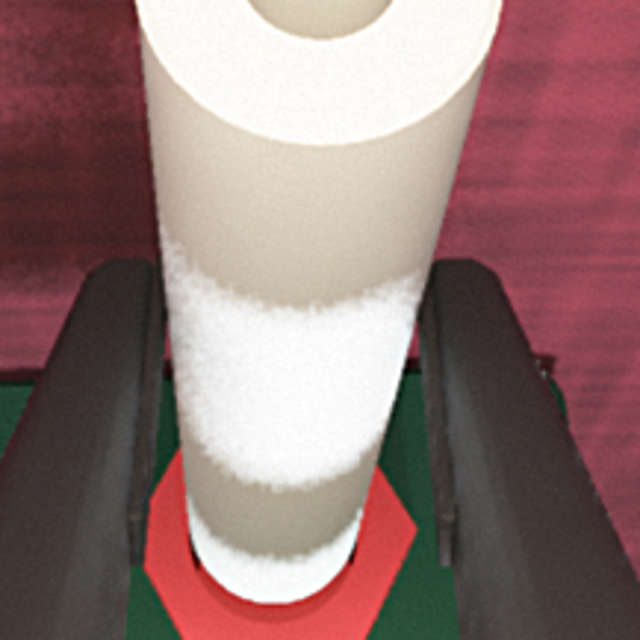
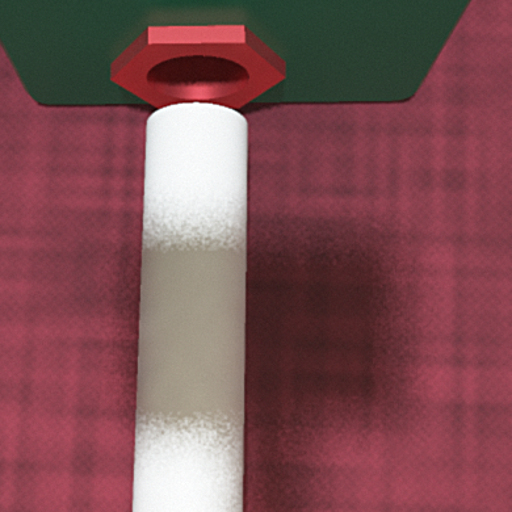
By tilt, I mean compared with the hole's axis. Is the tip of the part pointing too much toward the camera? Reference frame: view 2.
No
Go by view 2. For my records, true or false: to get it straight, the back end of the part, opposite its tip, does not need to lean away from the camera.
False
